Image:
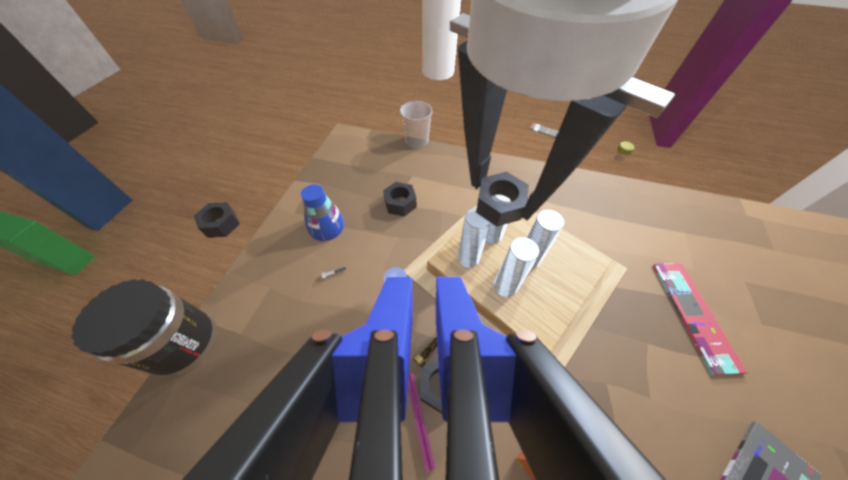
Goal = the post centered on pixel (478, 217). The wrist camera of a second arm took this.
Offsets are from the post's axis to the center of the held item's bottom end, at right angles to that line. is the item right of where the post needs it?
yes

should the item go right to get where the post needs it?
no

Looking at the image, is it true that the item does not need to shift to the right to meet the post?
Yes

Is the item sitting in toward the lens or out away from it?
out

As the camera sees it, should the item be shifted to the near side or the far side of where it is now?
the near side

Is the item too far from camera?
Yes

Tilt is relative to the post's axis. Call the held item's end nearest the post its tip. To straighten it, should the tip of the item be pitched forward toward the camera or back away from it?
The tip should be pitched forward toward the camera.

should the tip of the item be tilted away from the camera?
no

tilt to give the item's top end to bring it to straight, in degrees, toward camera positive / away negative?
-4°
